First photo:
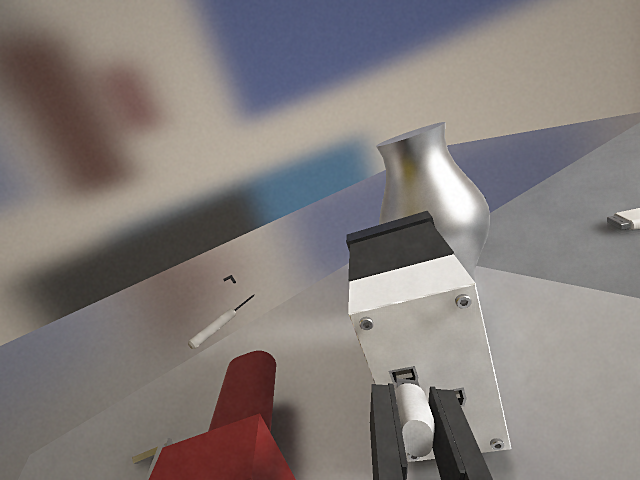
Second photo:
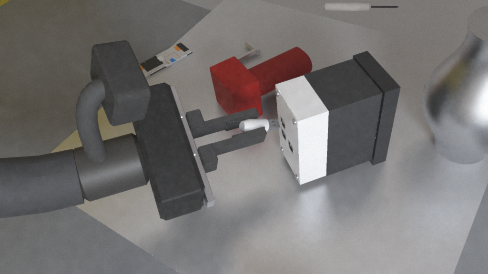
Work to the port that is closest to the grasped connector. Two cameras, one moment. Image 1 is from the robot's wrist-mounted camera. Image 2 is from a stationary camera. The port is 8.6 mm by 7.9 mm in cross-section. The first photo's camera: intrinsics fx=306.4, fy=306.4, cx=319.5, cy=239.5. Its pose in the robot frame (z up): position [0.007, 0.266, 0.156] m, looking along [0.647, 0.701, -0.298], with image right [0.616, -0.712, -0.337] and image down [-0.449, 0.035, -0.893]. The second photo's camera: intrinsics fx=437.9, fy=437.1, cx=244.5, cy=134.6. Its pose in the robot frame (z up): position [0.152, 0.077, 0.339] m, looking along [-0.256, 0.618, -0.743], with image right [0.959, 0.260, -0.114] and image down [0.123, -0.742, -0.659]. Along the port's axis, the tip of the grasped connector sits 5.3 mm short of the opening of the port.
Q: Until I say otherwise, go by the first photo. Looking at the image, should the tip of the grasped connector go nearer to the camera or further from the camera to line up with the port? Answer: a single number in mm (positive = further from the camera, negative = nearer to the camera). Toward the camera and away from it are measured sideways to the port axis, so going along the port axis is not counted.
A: -0.2

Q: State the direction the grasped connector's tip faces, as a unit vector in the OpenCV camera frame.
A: [0.19, 0.08, 0.98]

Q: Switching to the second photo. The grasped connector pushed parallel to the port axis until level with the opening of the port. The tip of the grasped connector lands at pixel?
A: (283, 123)

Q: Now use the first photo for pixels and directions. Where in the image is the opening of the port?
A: (404, 377)

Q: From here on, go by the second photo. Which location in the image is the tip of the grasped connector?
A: (277, 125)

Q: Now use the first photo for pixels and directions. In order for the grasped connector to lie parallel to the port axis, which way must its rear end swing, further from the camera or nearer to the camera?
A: further

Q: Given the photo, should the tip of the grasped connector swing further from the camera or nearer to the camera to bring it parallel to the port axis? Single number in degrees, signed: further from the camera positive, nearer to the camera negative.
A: -25

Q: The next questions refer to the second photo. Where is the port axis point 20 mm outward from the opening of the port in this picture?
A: (261, 130)

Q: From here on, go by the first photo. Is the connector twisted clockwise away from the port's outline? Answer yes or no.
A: Yes

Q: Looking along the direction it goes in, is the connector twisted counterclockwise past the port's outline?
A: No.

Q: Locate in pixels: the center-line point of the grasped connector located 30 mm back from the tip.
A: (415, 428)

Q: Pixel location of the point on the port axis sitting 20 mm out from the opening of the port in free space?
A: (413, 422)

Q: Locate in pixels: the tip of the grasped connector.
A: (406, 388)

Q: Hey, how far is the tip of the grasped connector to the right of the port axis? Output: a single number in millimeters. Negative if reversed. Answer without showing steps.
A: 0.0

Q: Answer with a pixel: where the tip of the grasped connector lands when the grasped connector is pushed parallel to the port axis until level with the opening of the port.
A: (404, 378)

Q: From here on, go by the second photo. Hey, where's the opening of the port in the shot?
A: (282, 123)
